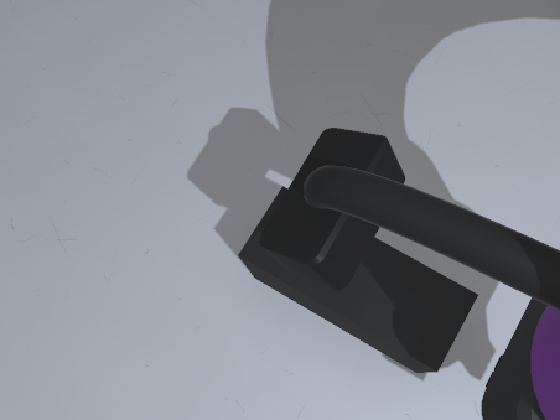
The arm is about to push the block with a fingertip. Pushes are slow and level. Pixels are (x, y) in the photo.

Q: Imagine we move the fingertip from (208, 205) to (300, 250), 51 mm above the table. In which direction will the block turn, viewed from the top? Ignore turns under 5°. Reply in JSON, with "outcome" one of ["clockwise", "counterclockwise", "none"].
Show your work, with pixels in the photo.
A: In the photo, it goes mostly right.
The center of mass is at (353, 285). Projected to the push's height, it's at (355, 277).
The push's line passes through the center of mass.
Pushing right, through the center of mass, slides it with almost no turn.
Answer: {"outcome": "none"}
